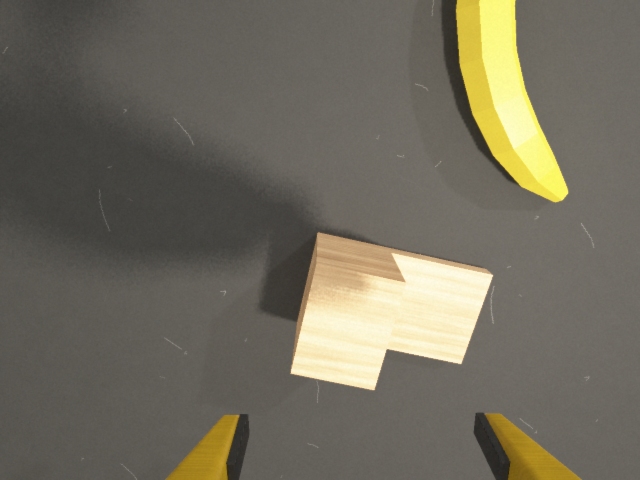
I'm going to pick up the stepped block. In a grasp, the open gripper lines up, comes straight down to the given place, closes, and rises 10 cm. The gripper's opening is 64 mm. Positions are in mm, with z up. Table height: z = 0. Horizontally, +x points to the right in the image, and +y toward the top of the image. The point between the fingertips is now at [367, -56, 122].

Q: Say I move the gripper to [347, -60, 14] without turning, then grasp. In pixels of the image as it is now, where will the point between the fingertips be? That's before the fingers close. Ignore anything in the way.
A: [306, 288]

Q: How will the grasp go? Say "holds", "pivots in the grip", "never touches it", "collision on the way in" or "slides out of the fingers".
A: collision on the way in
